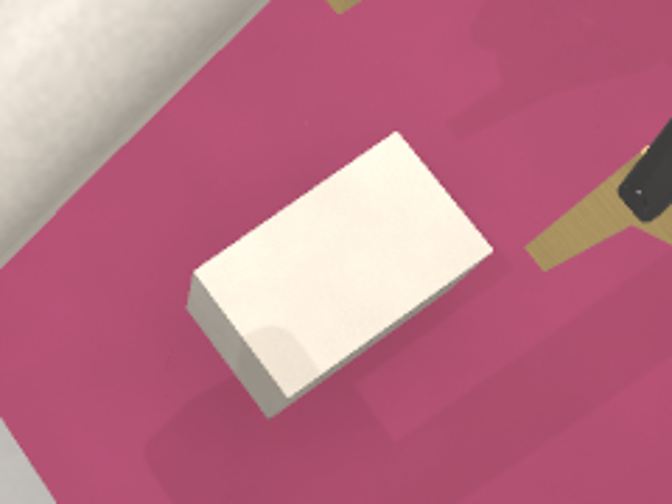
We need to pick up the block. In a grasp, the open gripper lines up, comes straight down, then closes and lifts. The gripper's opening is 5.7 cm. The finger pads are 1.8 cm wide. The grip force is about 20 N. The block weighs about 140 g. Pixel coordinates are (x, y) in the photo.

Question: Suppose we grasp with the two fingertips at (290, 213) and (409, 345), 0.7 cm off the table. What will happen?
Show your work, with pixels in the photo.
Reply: Way in: clear.
The fingers overlap it by 3.9 cm from their tips.
Width at the pads: 4.5 cm
Once gripped, the pads press on it about 5° from head-on.
Weight: about 140 g
Center of mass: (330, 281), 1.0 cm horizontally from the middle of where it's gripped
The pads can hold that.
Answer: It's held firmly, and lifts cleanly.
